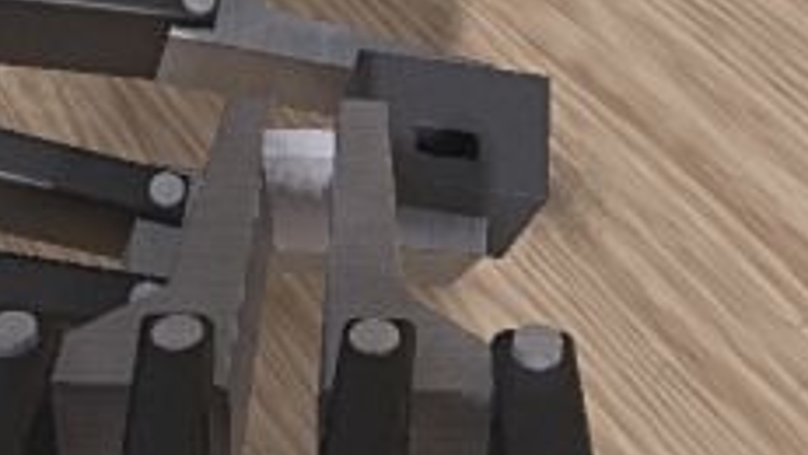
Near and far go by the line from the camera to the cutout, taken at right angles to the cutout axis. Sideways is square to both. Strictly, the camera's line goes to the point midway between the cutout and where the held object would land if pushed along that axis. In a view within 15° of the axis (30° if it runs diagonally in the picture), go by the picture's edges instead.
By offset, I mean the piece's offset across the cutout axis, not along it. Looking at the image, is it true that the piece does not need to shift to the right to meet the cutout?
No
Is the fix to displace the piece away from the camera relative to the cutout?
Yes
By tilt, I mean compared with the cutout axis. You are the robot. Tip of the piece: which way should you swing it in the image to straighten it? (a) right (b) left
b
